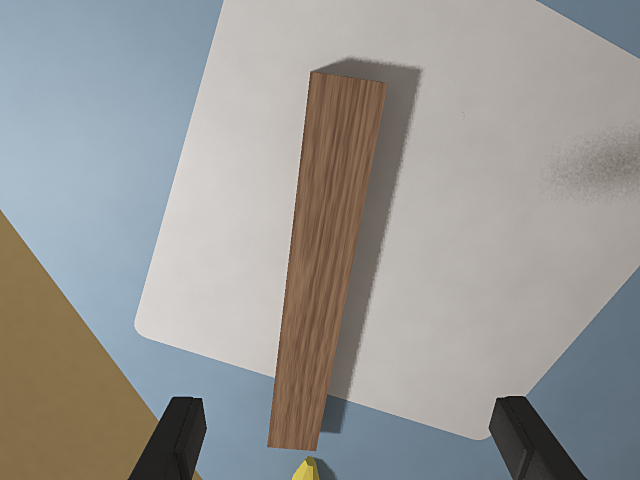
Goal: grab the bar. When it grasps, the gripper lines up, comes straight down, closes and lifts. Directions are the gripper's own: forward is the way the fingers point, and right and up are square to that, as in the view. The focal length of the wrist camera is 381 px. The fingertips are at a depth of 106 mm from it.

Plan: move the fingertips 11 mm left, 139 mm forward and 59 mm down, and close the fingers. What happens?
It's held firmly, and lifts cleanly.

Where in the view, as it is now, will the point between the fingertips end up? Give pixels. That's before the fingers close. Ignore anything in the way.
(312, 304)

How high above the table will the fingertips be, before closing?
14 mm

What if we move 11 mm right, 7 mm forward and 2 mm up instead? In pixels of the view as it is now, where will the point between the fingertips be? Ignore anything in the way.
(385, 386)

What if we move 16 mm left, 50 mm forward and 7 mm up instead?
(298, 292)
